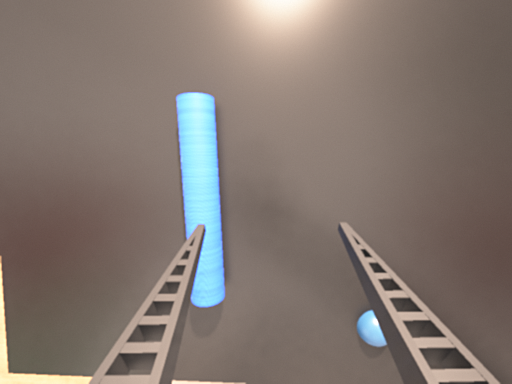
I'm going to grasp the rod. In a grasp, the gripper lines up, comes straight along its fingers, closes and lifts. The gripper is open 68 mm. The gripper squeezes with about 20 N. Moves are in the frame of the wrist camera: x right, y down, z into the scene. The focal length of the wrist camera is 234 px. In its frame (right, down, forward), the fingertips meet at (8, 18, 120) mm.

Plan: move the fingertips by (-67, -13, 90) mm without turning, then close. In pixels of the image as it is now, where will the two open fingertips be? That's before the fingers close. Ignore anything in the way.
(152, 197) and (228, 196)

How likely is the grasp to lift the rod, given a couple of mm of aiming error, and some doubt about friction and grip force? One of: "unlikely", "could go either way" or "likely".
likely
